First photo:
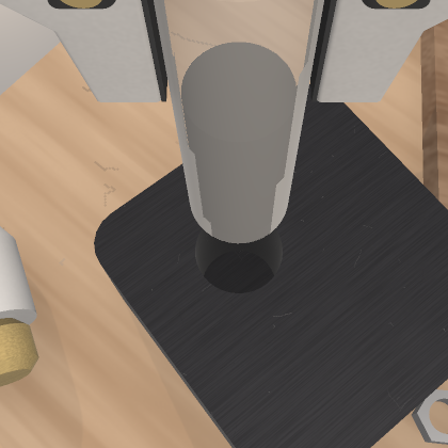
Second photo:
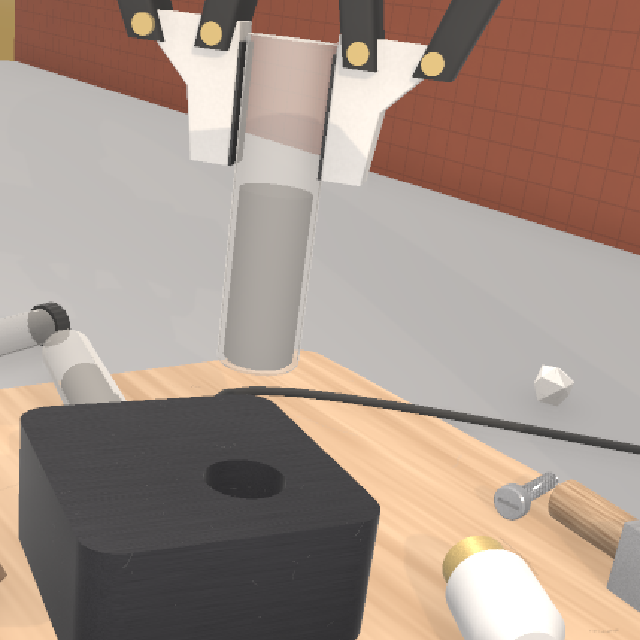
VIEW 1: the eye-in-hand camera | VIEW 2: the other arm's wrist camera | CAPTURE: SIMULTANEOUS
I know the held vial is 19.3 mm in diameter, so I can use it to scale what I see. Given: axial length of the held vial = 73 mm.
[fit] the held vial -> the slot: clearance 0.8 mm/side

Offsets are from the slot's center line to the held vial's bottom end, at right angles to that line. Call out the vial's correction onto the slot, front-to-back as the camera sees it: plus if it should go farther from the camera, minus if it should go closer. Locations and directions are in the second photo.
+0.7 mm
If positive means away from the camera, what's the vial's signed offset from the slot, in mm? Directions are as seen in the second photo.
-0.7 mm
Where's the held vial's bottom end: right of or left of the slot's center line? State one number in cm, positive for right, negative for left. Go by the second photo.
-0.02
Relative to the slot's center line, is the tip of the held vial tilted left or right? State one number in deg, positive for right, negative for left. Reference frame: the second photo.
0
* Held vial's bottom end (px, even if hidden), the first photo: (238, 198)
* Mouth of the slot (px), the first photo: (238, 250)
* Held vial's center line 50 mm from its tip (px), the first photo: (238, 52)
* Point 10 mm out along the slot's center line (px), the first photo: (238, 236)
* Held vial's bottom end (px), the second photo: (257, 362)
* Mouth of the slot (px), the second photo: (245, 478)
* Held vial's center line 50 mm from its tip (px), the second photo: (281, 148)
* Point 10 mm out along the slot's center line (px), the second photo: (249, 442)
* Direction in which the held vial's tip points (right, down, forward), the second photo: [-0.12, 0.92, 0.37]
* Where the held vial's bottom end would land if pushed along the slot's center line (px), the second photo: (244, 479)
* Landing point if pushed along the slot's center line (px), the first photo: (238, 247)
